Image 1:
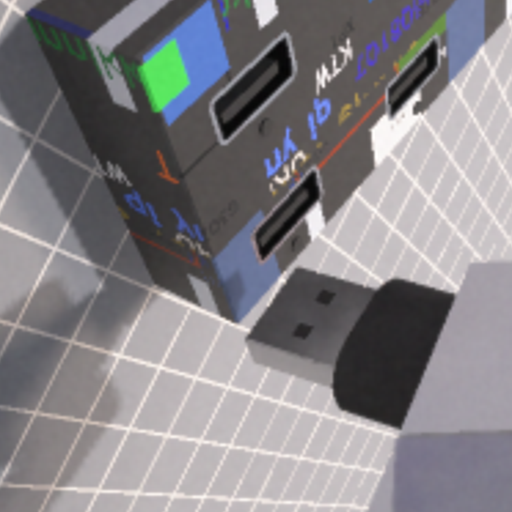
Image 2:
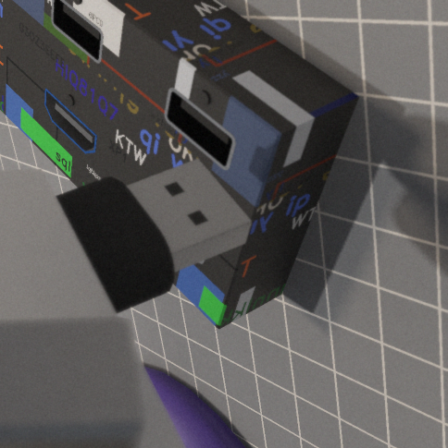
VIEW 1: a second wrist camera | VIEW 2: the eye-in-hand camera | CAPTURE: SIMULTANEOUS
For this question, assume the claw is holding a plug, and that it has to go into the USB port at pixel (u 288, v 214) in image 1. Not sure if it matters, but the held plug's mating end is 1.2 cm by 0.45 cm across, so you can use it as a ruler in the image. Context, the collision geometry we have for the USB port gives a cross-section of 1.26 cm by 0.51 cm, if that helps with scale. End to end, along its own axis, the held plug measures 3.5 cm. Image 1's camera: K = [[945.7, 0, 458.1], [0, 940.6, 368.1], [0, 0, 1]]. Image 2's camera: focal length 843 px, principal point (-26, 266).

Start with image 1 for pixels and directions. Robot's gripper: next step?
Tilt the plug's rear end 8° down in the image, pivoting on its tip. Turn it 2° counterclockwise, as seen from its rear end. Shift the plug 11.4 mm up in the image and 5.9 mm away from the camera. Then push it straight in.
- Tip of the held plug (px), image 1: (274, 313)
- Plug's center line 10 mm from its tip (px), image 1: (351, 337)
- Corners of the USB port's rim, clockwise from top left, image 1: (314, 167), (320, 196), (261, 262), (252, 234)
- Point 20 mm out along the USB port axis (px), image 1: (426, 275)
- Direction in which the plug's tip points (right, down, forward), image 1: [-0.92, -0.28, 0.28]
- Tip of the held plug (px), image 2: (222, 199)
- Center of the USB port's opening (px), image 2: (198, 128)
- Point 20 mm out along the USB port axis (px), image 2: (80, 182)
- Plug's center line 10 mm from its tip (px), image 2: (153, 226)
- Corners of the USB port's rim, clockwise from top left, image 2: (171, 89), (233, 139), (226, 167), (166, 118)
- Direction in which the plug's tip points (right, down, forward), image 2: [0.91, -0.35, 0.20]
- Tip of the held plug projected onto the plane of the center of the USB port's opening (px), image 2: (265, 178)
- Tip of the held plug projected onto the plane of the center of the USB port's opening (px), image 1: (224, 289)
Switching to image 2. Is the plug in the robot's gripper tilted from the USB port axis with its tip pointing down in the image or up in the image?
Down
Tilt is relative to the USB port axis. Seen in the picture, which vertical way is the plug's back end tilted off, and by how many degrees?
Up, 4°
